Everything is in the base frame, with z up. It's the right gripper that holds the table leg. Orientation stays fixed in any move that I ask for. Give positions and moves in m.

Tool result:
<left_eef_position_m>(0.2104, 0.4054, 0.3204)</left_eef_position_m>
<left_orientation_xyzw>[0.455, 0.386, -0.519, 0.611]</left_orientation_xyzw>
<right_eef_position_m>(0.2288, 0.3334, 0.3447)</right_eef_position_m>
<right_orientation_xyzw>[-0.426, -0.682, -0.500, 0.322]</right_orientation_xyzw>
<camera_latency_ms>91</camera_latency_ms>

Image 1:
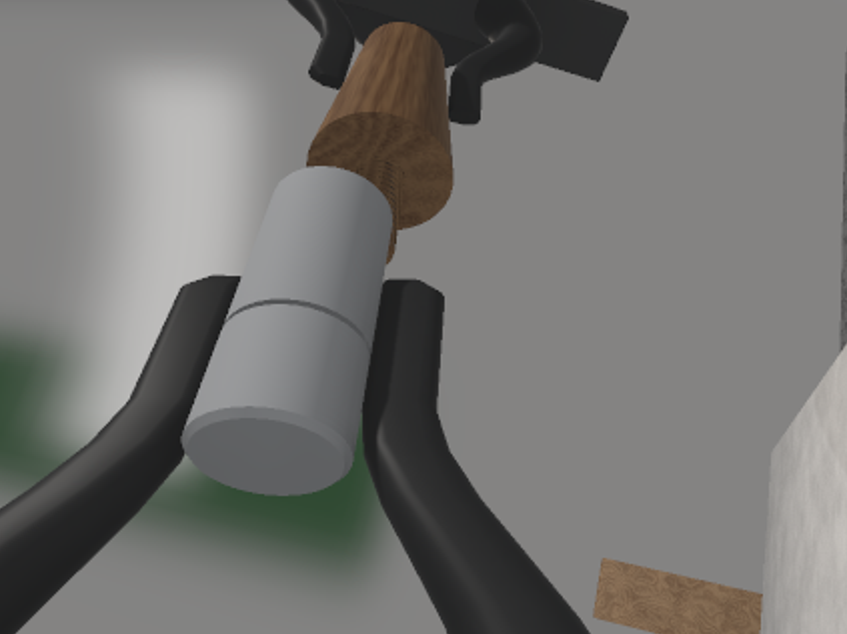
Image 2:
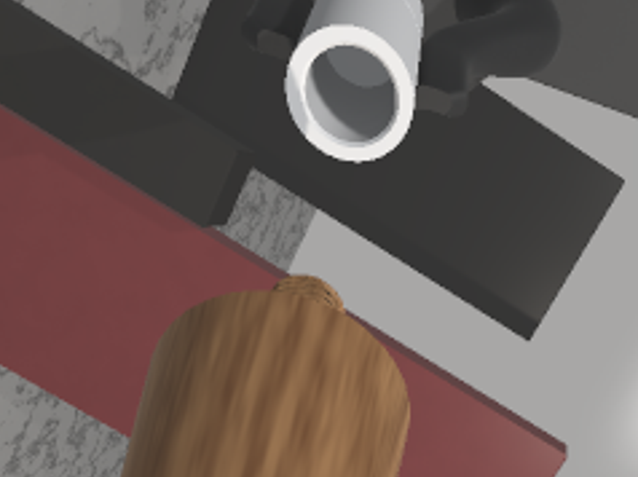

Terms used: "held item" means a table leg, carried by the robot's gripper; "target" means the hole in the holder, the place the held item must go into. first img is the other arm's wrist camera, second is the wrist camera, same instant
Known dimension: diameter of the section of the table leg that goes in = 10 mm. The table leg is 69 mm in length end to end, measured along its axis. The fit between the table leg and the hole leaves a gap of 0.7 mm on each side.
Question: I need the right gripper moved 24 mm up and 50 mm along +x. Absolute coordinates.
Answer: (0.2788, 0.3334, 0.3687)

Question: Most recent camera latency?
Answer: 91 ms
